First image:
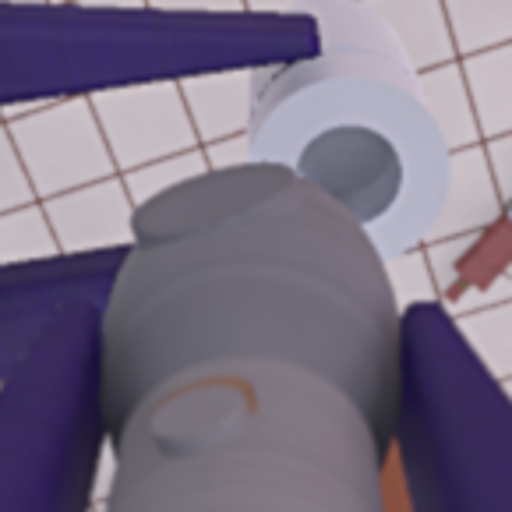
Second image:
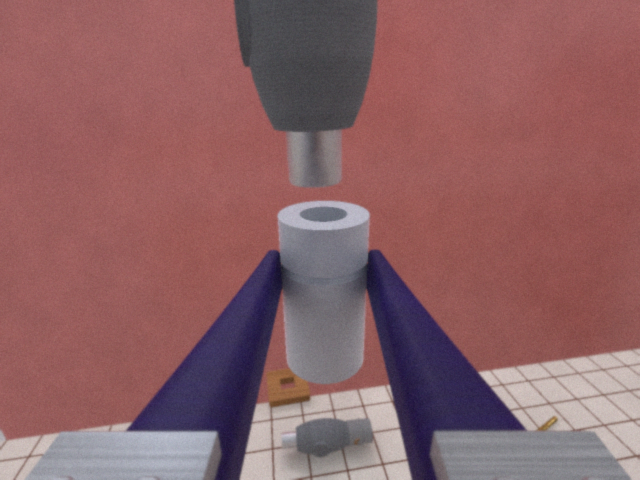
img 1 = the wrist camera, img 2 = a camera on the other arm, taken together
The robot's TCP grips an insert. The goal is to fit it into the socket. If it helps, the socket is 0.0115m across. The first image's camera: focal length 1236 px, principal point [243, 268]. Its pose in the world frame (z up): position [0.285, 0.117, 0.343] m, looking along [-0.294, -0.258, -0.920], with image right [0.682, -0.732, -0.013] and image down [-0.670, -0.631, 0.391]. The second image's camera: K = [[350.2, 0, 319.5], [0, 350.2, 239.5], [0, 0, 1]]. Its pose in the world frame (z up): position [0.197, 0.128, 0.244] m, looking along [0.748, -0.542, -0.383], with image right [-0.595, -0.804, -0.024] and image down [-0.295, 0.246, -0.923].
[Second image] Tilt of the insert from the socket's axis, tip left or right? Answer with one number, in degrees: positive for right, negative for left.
1.2
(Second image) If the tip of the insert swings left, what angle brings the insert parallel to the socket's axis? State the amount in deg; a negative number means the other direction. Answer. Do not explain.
1.2
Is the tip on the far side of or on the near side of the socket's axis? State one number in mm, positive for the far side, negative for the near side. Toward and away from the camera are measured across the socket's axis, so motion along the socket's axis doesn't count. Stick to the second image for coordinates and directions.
-9.4
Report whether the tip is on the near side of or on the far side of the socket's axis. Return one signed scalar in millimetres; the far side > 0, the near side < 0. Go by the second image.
-9.4
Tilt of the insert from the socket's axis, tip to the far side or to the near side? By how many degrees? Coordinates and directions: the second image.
0.7 degrees to the far side
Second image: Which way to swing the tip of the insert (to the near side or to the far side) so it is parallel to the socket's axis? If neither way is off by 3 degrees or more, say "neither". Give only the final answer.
neither
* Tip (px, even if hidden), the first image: [258, 210]
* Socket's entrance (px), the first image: [348, 176]
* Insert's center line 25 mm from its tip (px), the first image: [254, 316]
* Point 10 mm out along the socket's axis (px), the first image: [355, 209]
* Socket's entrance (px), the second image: [323, 213]
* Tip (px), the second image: [315, 181]
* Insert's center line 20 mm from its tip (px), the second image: [311, 71]
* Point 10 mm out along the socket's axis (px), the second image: [323, 171]
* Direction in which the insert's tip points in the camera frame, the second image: [0.03, 0.92, 0.40]
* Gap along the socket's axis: 10.1 mm
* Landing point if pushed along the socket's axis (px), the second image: [316, 227]
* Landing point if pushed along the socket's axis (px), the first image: [258, 177]
